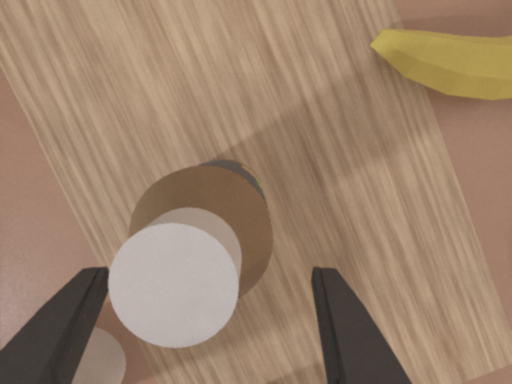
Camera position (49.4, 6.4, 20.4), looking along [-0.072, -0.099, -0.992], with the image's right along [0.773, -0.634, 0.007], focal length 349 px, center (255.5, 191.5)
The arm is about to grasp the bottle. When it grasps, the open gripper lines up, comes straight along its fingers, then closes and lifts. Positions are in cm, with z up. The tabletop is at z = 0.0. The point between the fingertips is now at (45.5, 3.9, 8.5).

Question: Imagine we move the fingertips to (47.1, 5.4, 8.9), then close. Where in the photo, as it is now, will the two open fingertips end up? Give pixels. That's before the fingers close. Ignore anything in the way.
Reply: (112, 214) and (324, 215)

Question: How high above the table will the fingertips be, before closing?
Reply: 8.9 cm

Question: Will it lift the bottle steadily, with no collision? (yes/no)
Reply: yes

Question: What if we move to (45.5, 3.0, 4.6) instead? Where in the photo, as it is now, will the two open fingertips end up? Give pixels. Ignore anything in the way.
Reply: (158, 258) and (310, 258)

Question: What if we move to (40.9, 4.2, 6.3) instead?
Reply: (46, 318) and (214, 318)

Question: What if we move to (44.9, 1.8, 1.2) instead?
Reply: (181, 262) and (306, 262)

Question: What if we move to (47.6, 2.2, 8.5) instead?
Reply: (187, 274) and (387, 274)
